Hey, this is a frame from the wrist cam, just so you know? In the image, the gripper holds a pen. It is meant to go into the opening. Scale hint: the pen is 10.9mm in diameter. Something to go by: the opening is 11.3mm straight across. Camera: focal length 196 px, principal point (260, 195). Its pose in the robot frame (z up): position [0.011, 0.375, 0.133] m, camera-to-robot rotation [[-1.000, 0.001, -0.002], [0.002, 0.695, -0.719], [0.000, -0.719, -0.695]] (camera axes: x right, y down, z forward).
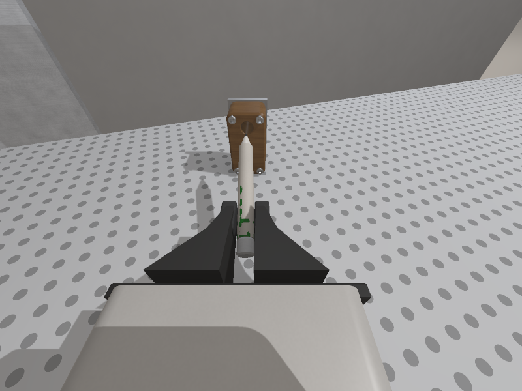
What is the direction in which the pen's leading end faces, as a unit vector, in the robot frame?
[0.04, -0.96, 0.27]
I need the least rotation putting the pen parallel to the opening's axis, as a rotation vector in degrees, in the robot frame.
[15, 0, -2]
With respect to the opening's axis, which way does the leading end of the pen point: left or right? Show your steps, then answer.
Leading end at (245, 134)
50 mm back along its center line: (245, 184)
If it were straight, that would be at (241, 170)
The difference has a component of 6.0 px right
At about 1.48 px/mm, that's 6.0 / 1.48 = 4.1 mm
Its rear end leans asin(4.1 / 50) = 5° that way, so its leading end points left
So: left
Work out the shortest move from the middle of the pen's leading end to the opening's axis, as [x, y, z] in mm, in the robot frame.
[0.0, 0.0, -1.6]
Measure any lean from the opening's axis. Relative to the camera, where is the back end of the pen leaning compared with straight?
Away from the camera
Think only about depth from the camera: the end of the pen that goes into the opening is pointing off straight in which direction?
Toward the camera
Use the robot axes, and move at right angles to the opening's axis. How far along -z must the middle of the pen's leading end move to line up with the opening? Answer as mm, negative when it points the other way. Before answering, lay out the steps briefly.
Move right ≈ 0.3 mm, along [-0.99, 0.00, -0.16]
Move to the far side ≈ 1.6 mm, along [0.16, 0.00, -0.99]
z: 0.3 × -0.16 + 1.6 × -0.99 = -1.6 mm
So: 1.6
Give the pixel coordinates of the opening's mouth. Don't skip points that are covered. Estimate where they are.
(246, 127)
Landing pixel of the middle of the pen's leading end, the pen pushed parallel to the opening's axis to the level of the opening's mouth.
(246, 126)
